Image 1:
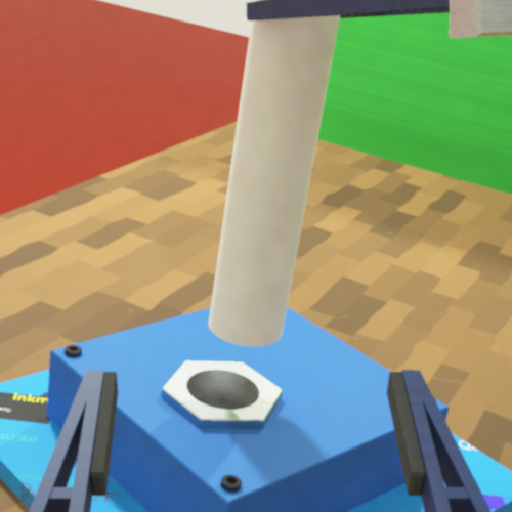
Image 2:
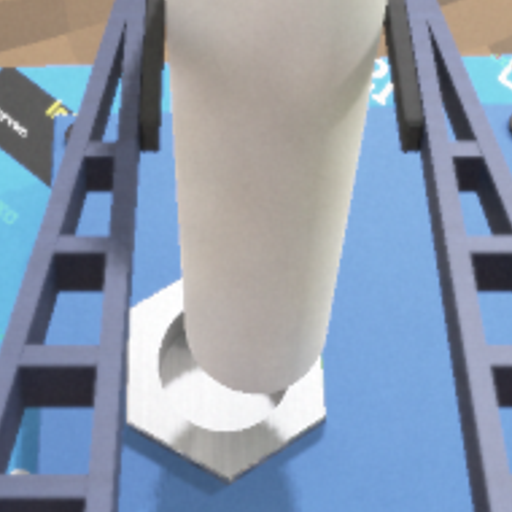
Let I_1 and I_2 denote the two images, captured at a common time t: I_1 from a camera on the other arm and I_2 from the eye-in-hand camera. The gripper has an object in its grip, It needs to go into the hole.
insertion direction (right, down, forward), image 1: [-0.13, 0.88, 0.45]
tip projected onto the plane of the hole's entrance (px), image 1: [235, 385]
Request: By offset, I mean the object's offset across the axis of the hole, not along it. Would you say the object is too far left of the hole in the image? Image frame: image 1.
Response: No
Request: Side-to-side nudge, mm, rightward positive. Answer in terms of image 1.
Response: -4.0 mm
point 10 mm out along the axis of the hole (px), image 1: [227, 362]
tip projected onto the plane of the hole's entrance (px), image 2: [253, 364]
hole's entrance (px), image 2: [225, 361]
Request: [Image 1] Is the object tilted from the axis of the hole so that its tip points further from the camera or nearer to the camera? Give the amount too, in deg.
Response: 0.0°
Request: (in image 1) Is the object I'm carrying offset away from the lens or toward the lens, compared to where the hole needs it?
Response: It's offset away from the lens.
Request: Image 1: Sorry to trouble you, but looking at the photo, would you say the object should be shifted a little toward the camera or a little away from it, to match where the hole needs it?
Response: toward
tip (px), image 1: [245, 328]
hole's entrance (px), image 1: [223, 388]
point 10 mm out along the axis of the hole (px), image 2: [225, 342]
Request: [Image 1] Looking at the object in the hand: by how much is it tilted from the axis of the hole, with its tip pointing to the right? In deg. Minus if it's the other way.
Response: 0.0
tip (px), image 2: [255, 321]
